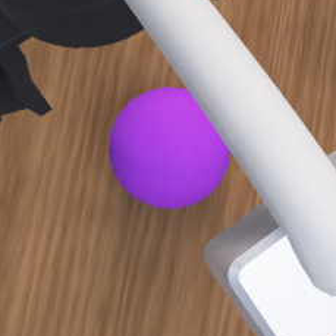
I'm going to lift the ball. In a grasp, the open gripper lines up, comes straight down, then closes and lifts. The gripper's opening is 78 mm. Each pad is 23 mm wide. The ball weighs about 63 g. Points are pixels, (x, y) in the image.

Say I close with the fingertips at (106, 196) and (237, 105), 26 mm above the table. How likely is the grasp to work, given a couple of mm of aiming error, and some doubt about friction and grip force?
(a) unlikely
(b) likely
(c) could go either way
b
